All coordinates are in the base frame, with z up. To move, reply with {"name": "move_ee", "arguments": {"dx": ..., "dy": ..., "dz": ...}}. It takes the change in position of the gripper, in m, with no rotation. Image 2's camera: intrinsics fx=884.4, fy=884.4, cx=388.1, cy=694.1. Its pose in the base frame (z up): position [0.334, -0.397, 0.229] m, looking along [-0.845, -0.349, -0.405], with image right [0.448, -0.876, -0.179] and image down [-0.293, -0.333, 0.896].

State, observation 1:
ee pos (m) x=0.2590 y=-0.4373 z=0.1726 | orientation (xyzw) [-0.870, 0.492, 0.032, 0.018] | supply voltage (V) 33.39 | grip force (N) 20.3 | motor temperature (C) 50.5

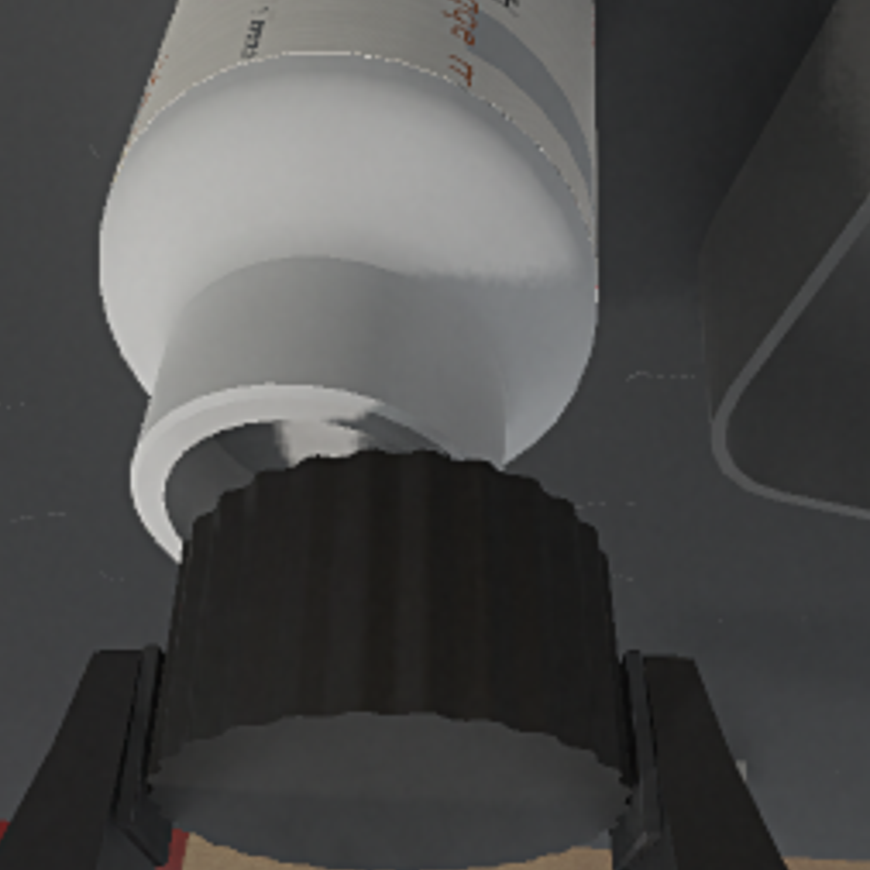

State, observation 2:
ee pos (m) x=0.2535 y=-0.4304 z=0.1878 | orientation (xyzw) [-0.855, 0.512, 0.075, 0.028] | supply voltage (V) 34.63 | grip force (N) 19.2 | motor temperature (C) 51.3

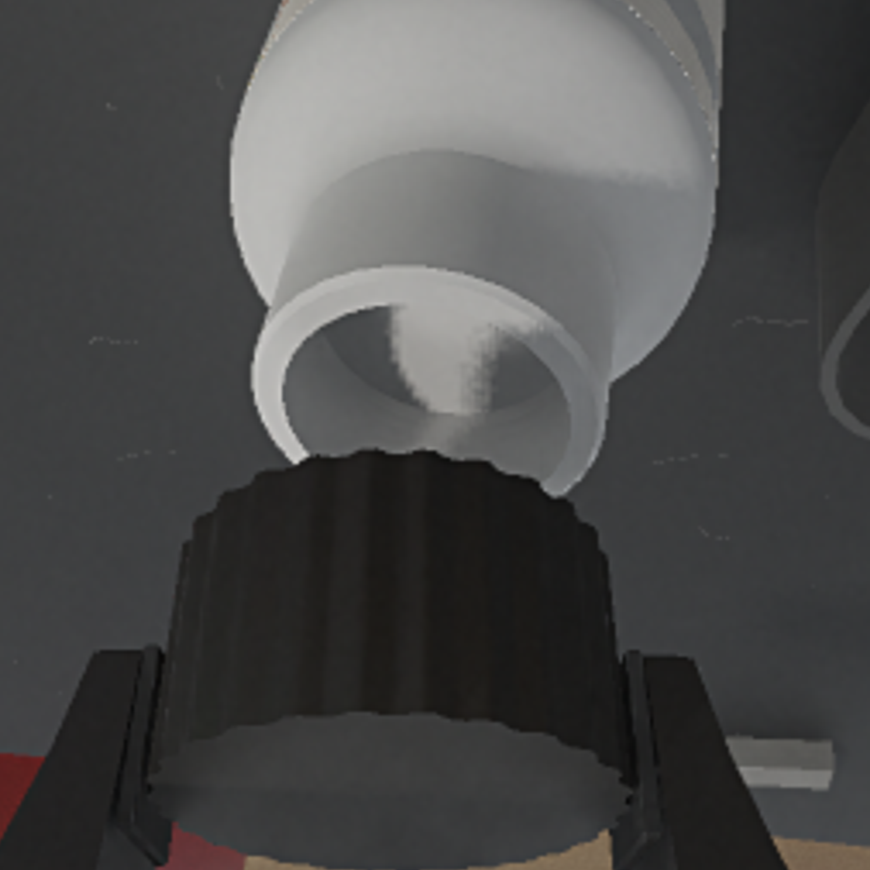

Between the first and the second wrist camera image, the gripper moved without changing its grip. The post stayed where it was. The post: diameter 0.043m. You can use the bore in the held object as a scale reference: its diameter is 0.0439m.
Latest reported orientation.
[-0.855, 0.512, 0.075, 0.028]
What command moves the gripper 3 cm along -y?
{"name": "move_ee", "arguments": {"dx": 0.0000, "dy": -0.0300, "dz": 0.0000}}
